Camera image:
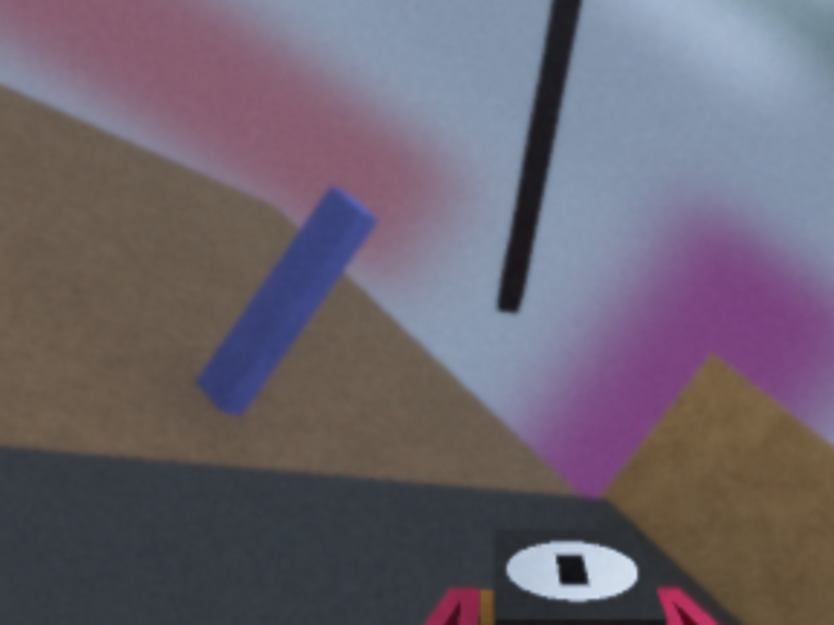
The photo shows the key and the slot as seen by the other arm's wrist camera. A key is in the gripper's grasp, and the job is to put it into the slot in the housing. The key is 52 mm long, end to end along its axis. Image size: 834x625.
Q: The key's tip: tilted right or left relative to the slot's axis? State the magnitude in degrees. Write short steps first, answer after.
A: Tip at (507, 308)
20 mm back along its center line: (549, 87)
If it were straight, that would be at (508, 80)
The difference has a component of 42.4 px right
At about 11.94 px/mm, that's 42.4 / 11.94 = 3.6 mm
Its rear end leans asin(3.6 / 20) = 10° that way, so its tip points left
Final answer: Left, 10 degrees
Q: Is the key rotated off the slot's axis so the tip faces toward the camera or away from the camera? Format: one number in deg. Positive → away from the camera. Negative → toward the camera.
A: +14
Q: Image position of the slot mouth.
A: (571, 569)
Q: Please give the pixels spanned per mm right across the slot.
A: 10.7
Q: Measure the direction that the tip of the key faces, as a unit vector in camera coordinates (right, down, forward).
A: [-0.16, 0.90, 0.41]
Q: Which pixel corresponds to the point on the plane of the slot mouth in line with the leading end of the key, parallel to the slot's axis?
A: (506, 567)
